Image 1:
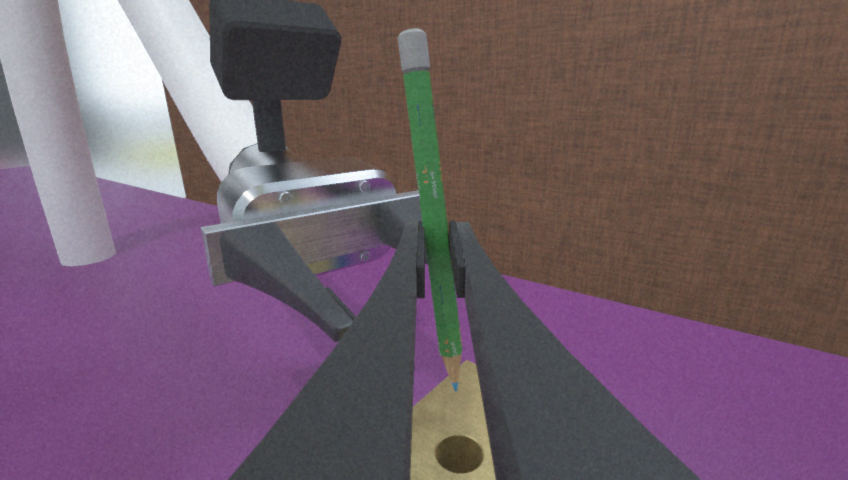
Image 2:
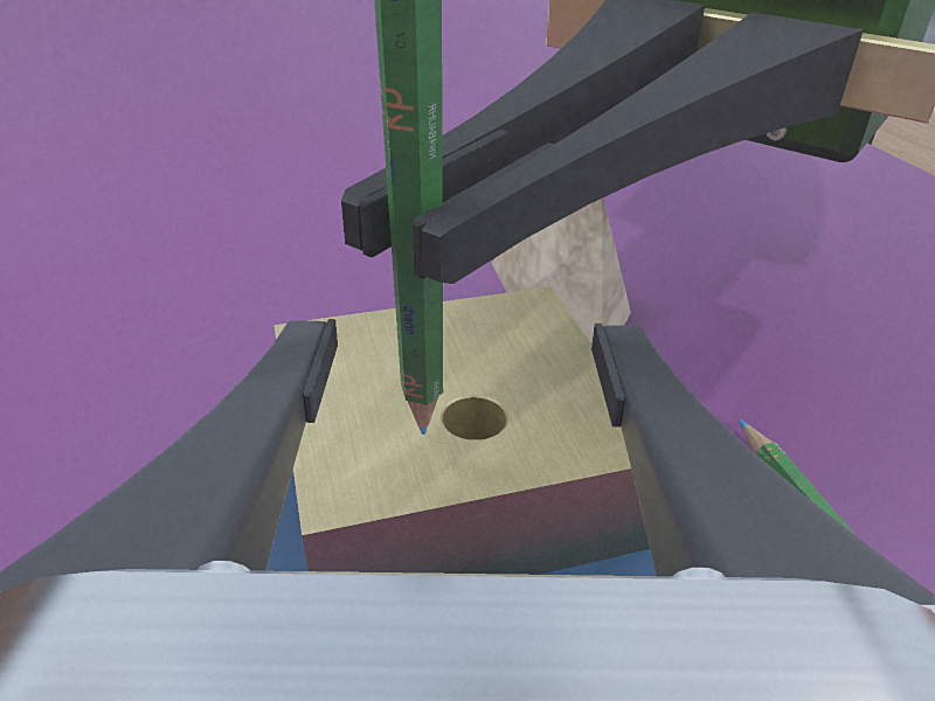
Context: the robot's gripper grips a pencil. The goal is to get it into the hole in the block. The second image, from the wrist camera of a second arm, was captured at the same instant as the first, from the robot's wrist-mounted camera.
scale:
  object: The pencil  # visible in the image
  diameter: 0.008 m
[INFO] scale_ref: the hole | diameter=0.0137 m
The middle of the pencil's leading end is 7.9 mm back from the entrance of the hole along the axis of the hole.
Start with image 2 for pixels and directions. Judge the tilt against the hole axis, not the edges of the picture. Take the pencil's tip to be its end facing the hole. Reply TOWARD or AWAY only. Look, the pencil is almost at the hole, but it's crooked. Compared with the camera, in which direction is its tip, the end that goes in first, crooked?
AWAY
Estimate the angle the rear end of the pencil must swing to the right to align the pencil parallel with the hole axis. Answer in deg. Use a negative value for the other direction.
0
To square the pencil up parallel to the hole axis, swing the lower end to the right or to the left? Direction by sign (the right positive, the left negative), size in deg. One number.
0
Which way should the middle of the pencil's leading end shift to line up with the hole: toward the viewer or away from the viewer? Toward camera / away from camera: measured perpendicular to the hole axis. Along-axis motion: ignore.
away
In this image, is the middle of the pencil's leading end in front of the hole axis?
yes
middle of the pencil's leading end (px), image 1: [455, 390]
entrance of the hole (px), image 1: [459, 452]
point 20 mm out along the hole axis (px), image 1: [460, 396]
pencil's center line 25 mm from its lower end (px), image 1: [446, 318]
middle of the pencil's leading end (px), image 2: [423, 433]
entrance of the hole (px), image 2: [474, 416]
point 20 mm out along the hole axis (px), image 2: [476, 341]
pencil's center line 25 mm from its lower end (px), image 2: [420, 345]
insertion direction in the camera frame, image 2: [-0.02, 0.80, 0.60]
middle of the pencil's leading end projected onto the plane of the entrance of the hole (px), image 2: [424, 462]
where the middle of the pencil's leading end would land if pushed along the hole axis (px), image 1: [455, 410]
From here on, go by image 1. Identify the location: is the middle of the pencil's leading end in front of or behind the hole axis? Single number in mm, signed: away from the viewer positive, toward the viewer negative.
17
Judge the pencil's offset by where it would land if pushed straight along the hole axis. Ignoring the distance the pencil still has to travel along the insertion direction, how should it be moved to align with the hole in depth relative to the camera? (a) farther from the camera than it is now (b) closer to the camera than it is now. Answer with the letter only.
b
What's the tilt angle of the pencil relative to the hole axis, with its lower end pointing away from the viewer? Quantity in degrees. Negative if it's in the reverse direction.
-8
